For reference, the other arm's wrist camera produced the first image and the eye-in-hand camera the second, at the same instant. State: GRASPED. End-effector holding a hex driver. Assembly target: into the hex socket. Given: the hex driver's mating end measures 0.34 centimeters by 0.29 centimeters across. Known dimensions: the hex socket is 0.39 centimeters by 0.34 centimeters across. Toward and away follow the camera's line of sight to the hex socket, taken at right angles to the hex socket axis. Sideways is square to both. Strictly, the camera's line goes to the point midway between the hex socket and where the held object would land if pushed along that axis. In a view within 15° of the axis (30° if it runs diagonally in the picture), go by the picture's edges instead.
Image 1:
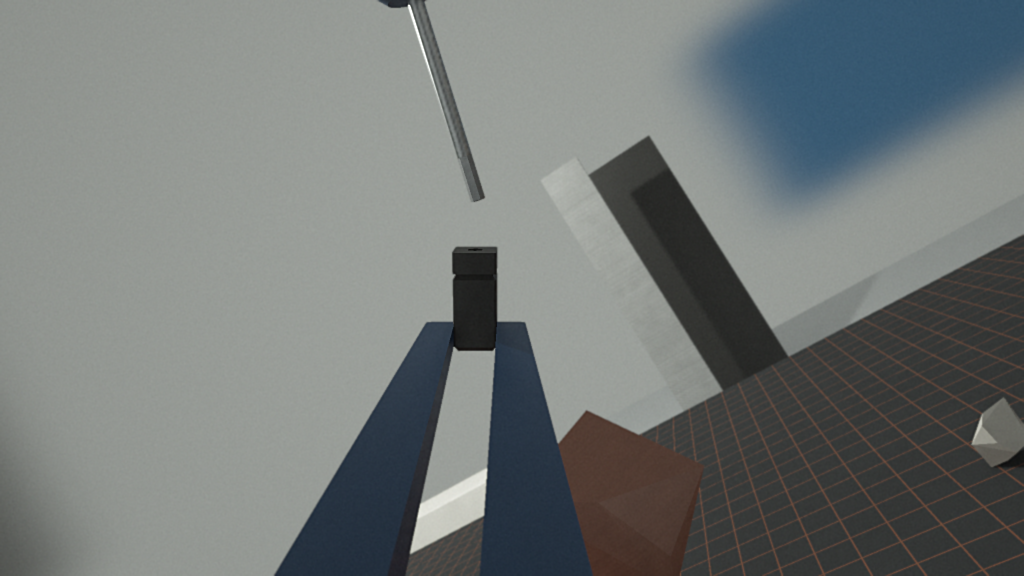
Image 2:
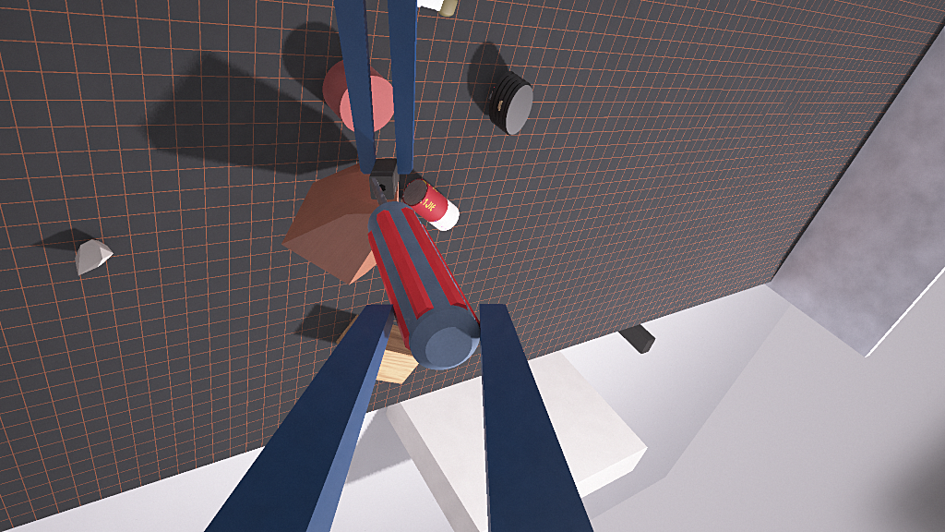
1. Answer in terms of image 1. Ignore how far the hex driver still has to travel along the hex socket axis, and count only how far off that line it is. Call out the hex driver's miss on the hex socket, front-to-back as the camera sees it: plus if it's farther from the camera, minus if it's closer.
-8.2 mm
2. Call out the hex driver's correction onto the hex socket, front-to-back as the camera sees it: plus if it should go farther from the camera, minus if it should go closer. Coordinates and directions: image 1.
+8.2 mm
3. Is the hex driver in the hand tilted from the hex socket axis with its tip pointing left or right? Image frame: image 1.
Right
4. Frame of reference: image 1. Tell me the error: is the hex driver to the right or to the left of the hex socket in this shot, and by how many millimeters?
To the right, 0.8 millimeters
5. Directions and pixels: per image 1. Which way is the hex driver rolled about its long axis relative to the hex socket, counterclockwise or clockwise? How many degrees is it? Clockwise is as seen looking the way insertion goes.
Can't tell exactly from this view: somewhere between 2.0° counterclockwise and 33.0° counterclockwise. I'd look again from closer, or from another side.
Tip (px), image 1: (478, 200)
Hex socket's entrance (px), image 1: (475, 249)
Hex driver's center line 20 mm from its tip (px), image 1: (450, 110)
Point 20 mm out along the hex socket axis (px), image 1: (474, 164)
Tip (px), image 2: (373, 181)
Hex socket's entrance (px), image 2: (381, 188)
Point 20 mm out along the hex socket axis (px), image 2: (375, 206)
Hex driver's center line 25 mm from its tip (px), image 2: (383, 202)
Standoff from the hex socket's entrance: 12.2 mm
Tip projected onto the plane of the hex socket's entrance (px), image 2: (377, 170)
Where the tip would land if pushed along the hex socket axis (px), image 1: (478, 254)
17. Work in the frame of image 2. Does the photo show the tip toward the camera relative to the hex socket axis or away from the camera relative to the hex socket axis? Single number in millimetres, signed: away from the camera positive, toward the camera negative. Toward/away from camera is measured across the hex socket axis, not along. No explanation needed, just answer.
-7.0
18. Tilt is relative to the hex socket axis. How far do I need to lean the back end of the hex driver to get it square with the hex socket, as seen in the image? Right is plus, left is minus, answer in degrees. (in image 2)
-14.7°
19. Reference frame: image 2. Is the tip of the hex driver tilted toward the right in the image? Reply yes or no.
no
